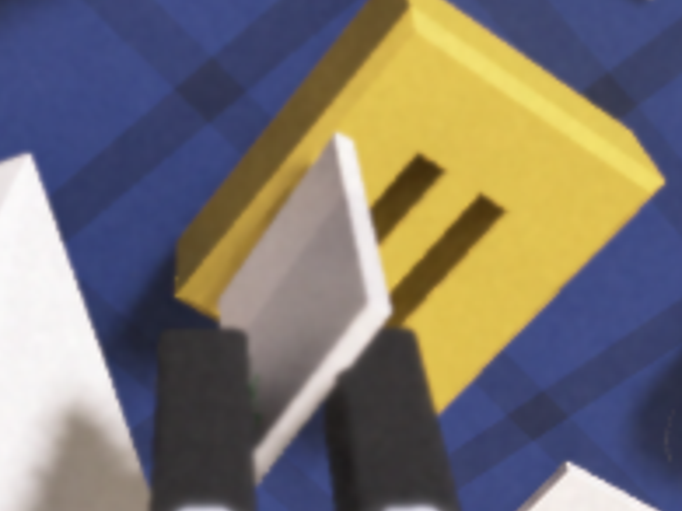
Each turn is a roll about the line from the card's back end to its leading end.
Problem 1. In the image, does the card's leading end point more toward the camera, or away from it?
away

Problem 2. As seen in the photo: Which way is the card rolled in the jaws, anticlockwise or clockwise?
clockwise
